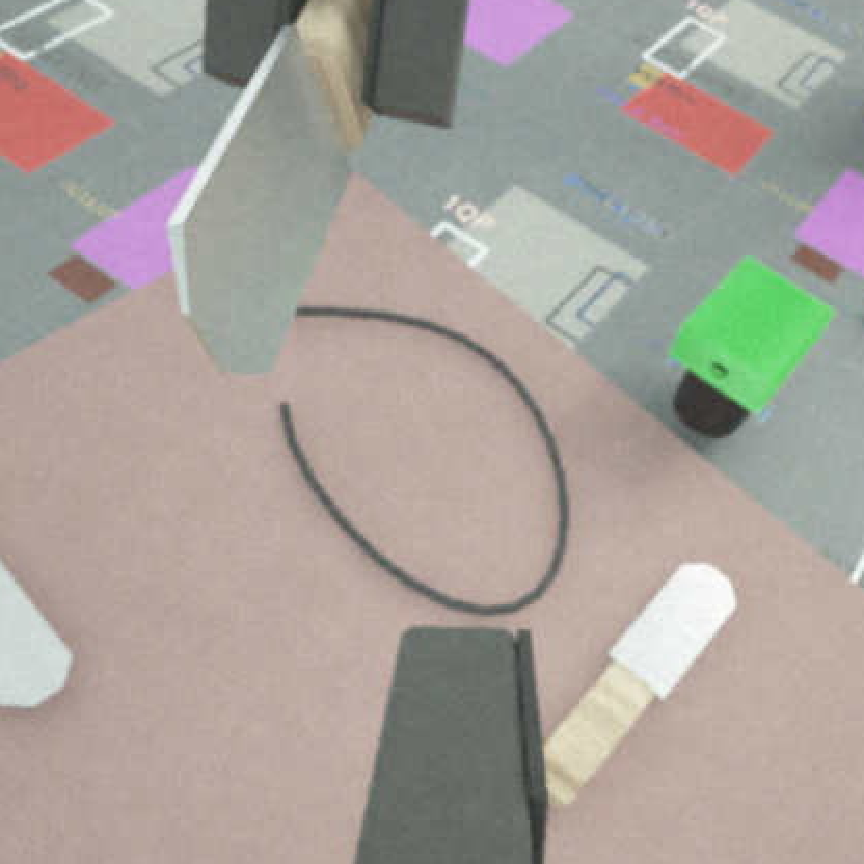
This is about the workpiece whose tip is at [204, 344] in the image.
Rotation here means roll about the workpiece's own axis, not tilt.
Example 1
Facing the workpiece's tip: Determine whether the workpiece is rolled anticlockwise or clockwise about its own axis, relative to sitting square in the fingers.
anticlockwise
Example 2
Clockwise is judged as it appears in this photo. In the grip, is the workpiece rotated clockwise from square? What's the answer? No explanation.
no
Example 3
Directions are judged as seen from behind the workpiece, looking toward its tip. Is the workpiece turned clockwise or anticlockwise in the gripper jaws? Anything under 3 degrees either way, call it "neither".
clockwise
